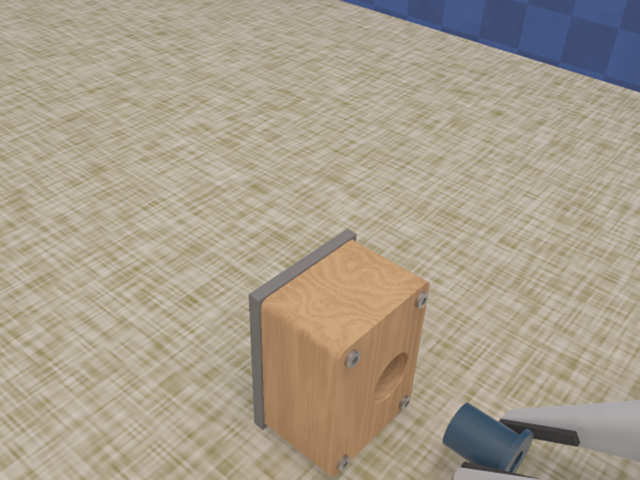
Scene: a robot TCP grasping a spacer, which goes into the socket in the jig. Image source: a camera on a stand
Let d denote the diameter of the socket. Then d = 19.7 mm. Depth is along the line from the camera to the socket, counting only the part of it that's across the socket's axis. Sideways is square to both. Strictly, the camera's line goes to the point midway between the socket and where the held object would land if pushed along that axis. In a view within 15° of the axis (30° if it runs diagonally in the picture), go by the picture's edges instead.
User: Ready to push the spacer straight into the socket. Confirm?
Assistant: Yes. It's lined up and straight, so guide it straight in.
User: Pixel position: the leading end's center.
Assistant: x=456, y=423
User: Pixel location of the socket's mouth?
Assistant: x=391, y=377
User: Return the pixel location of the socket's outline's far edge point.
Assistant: x=399, y=382
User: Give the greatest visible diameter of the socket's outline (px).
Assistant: 55 px
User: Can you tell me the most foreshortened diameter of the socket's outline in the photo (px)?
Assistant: 19 px
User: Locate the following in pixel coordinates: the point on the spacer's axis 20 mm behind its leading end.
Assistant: x=509, y=458
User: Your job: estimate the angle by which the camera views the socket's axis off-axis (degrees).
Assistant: 70°
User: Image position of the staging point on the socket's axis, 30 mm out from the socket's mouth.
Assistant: x=463, y=424
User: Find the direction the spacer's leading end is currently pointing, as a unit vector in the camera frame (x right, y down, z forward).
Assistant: [-0.75, -0.42, 0.51]
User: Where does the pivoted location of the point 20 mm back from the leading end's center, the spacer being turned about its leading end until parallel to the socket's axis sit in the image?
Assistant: x=509, y=458
